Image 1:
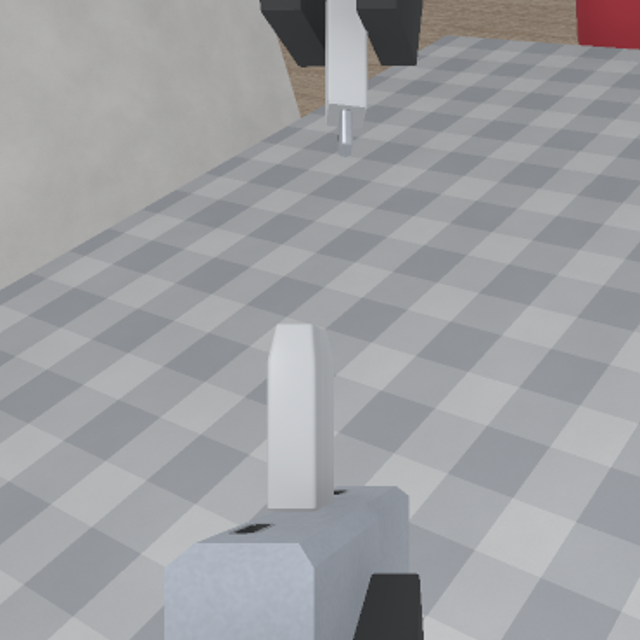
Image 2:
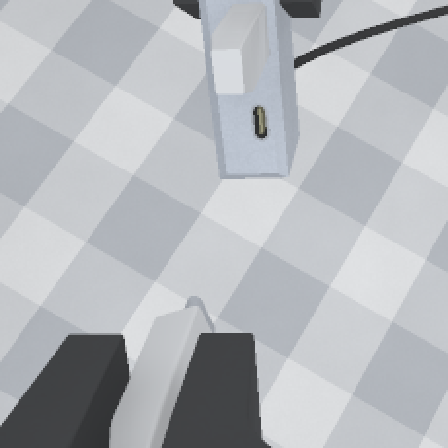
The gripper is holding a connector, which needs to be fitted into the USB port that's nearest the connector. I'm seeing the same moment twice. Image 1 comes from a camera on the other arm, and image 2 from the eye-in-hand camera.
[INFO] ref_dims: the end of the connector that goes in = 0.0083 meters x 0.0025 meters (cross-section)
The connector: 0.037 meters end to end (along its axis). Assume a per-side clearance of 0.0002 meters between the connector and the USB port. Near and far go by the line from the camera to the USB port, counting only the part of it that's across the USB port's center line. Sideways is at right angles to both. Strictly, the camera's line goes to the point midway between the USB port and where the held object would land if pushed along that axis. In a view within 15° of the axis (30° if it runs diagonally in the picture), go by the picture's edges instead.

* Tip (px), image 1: (345, 150)
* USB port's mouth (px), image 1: (336, 492)
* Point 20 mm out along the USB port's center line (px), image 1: (336, 391)
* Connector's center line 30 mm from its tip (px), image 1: (345, 5)
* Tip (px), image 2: (201, 314)
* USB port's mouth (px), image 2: (260, 122)
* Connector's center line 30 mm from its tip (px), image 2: (156, 442)
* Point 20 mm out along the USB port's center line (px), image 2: (247, 157)
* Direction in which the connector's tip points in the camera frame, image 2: [-0.04, -0.40, 0.92]
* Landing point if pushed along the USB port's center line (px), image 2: (260, 146)
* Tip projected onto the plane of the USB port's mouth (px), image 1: (346, 489)
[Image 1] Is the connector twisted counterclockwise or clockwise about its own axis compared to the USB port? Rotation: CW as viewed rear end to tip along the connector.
Counterclockwise
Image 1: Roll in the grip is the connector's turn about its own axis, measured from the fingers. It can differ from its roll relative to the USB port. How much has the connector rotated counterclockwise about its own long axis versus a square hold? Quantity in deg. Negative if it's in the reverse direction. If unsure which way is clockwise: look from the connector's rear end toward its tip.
19
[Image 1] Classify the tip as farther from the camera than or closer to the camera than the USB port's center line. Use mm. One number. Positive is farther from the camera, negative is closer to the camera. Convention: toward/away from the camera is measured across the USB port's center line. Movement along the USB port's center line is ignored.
6.2
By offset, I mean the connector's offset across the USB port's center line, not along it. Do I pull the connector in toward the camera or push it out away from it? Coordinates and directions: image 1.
Pull it in toward the camera, 6.2 mm.
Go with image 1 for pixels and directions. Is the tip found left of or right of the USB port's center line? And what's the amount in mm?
Right, 1.9 mm
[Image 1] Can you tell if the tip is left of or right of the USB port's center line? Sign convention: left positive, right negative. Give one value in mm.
-1.9
